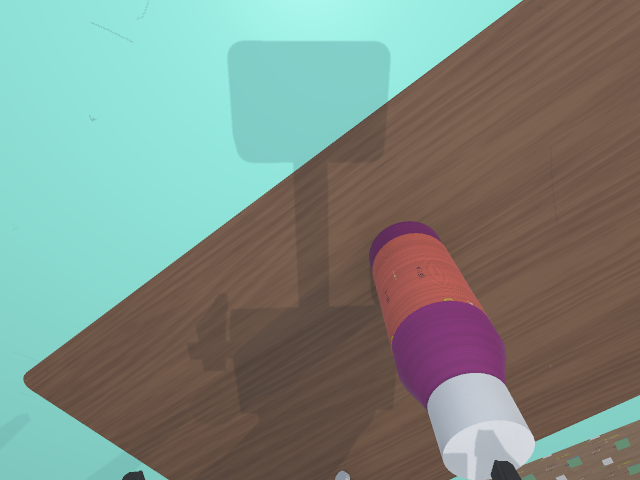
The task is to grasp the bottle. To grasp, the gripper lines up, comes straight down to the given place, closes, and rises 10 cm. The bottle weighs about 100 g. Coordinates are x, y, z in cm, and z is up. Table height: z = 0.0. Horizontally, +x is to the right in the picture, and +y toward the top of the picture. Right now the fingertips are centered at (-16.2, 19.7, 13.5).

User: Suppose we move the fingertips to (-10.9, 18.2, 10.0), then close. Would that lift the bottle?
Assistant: Yes

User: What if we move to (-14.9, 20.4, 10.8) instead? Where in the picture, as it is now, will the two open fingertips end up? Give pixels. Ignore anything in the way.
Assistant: (214, 379) and (505, 371)

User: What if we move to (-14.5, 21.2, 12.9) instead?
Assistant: (209, 417) and (559, 408)

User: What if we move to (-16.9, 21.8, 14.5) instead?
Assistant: (79, 462) and (498, 449)
